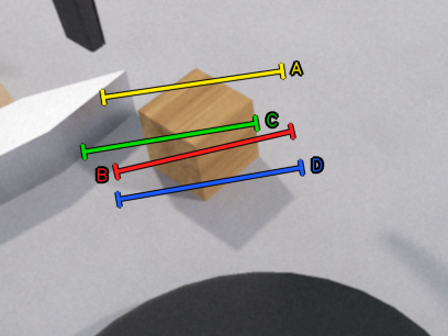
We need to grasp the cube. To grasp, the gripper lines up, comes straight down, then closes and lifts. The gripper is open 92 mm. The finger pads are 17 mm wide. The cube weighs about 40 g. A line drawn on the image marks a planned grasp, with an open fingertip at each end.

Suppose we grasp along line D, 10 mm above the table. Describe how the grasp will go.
It slips out as the fingers close.
